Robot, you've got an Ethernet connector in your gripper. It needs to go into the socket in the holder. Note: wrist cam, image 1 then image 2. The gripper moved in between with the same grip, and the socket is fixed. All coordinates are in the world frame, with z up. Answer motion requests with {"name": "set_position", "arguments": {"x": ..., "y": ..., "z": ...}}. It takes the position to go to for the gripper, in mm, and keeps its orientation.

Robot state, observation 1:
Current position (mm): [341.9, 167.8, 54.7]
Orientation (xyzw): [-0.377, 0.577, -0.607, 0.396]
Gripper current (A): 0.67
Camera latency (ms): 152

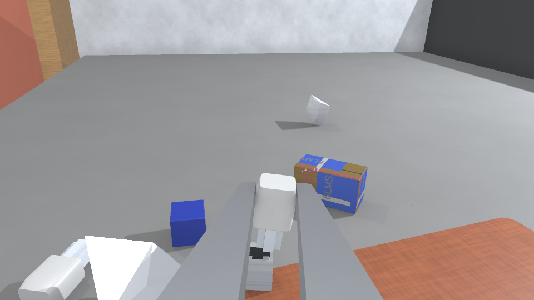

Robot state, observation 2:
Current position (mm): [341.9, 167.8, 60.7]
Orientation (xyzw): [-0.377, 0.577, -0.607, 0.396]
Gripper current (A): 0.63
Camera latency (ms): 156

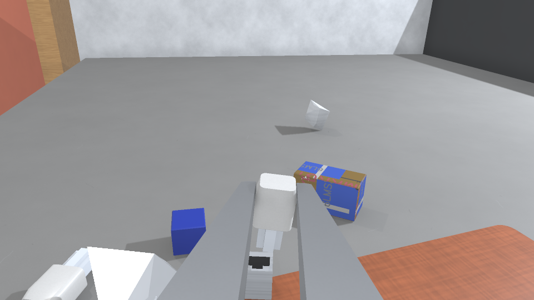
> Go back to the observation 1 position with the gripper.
{"name": "set_position", "arguments": {"x": 341.9, "y": 167.8, "z": 54.7}}
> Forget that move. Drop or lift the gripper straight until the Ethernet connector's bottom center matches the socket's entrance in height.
{"name": "set_position", "arguments": {"x": 341.9, "y": 167.8, "z": 50.0}}
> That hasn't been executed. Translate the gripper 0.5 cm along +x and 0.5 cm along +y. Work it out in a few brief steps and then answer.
Now at [341.9, 167.8, 60.7]
Move by [5.0, 5.0, 0.0]
x: 341.9 + 5.0 = 346.9
y: 167.8 + 5.0 = 172.8
z: 60.7 + 0.0 = 60.7
Answer: {"name": "set_position", "arguments": {"x": 346.9, "y": 172.8, "z": 60.7}}
